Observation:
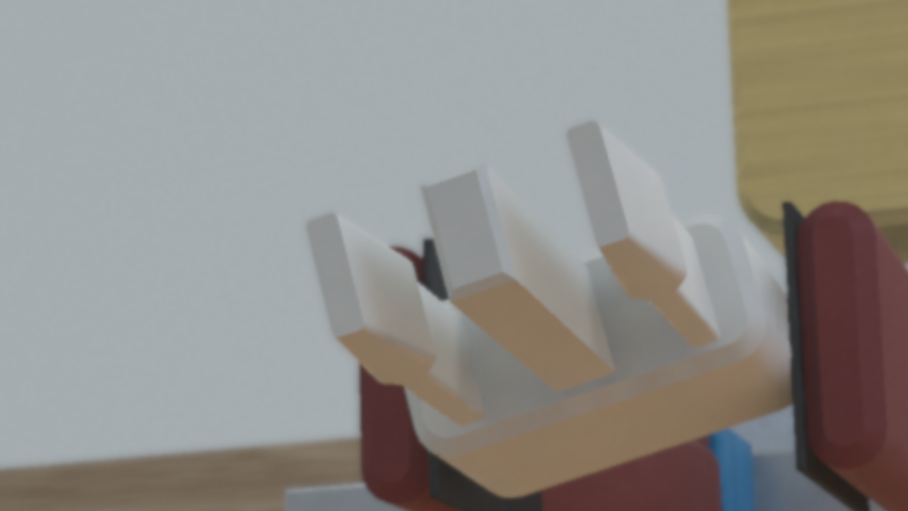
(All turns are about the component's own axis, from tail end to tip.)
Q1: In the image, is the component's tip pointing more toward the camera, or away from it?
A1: Toward
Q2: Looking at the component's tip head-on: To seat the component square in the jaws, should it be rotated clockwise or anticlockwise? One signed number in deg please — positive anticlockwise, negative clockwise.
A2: -14
